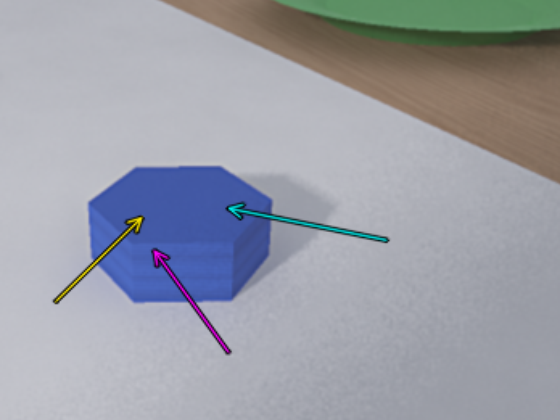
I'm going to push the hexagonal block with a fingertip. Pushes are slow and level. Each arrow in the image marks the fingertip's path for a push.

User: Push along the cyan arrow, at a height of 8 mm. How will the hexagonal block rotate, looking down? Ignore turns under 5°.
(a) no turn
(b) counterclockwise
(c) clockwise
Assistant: b

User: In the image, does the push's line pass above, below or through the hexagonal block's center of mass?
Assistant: Above it

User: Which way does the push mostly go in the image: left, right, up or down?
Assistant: left
